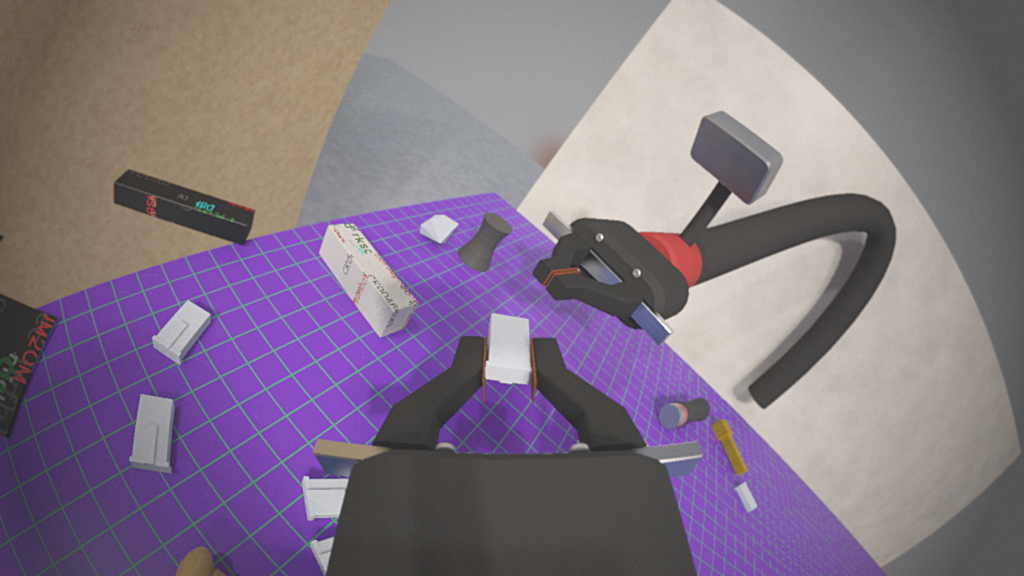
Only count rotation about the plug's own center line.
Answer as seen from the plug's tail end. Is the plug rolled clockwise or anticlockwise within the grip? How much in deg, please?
clockwise, 10°
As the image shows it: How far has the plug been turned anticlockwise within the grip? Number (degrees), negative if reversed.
-10
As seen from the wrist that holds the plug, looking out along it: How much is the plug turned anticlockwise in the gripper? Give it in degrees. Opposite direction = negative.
-10
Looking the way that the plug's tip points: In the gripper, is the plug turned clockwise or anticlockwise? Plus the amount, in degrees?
clockwise, 10°
